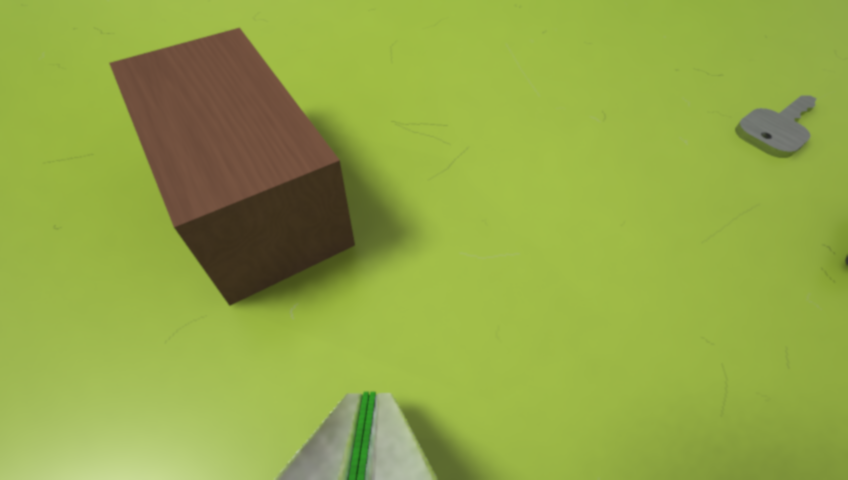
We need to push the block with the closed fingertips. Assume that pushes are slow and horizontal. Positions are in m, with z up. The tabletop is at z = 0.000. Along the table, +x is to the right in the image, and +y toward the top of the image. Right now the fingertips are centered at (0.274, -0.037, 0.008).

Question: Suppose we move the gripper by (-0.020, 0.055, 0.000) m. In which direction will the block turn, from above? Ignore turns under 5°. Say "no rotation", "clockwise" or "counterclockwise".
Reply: counterclockwise
